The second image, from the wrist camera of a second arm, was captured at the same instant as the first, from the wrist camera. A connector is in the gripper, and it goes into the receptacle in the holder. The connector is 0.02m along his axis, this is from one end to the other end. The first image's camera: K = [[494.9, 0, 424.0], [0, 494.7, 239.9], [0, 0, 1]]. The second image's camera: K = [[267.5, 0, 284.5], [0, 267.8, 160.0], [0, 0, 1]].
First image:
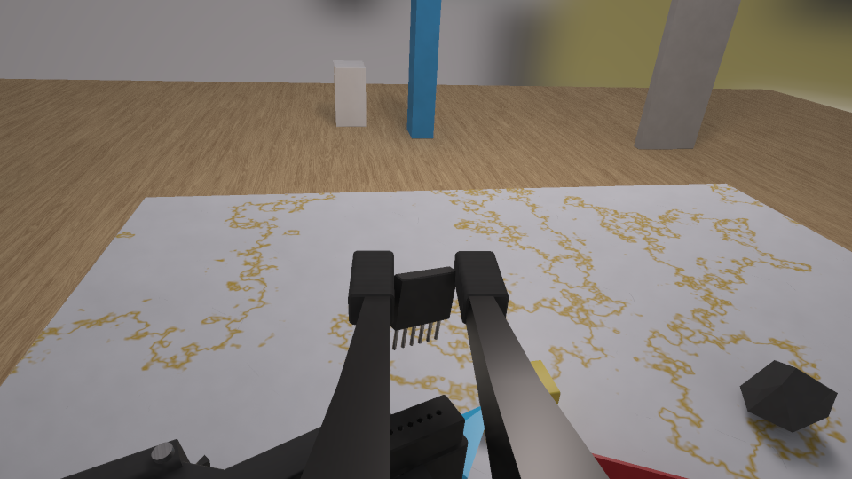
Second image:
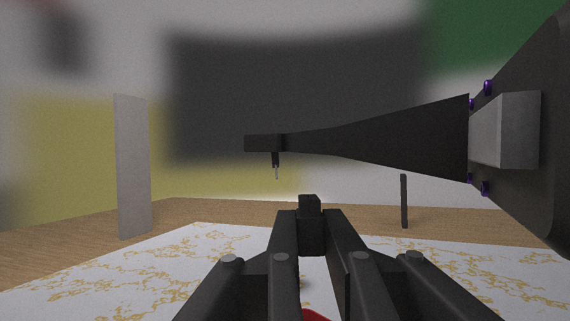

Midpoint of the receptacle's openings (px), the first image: [415, 422]
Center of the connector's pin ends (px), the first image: [415, 343]
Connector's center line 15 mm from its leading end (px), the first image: [424, 290]
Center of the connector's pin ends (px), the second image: [276, 178]
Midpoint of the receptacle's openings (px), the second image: [308, 196]
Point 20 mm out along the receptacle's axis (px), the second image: [307, 154]
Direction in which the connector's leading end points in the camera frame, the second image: [0.10, 0.99, -0.14]
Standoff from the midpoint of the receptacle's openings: 9 mm
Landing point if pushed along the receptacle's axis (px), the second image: [277, 195]
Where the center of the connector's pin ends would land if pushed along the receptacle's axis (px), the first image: [413, 369]
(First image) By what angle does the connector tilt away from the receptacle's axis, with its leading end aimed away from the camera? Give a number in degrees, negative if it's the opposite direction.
-7
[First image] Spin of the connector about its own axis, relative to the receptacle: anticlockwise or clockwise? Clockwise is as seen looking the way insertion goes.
Anticlockwise
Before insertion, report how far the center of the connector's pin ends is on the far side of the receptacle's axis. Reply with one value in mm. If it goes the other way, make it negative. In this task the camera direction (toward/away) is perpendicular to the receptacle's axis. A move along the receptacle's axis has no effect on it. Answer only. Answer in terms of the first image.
17
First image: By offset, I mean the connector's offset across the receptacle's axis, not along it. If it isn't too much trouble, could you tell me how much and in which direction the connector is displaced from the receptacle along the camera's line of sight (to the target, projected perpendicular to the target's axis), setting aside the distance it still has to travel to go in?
17 mm away from the camera
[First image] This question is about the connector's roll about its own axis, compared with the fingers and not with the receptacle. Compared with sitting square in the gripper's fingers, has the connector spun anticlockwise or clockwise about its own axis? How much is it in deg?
Anticlockwise, 31°
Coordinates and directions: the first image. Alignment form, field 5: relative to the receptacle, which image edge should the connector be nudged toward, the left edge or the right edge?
Right edge
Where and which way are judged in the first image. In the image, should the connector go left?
No
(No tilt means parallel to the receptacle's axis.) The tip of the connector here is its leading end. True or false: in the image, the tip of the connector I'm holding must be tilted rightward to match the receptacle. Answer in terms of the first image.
True
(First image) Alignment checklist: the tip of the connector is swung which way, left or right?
left
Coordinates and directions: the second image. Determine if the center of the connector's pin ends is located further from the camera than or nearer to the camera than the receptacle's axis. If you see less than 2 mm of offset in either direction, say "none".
Further
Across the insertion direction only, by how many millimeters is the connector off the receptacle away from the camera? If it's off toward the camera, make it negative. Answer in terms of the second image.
+8 mm
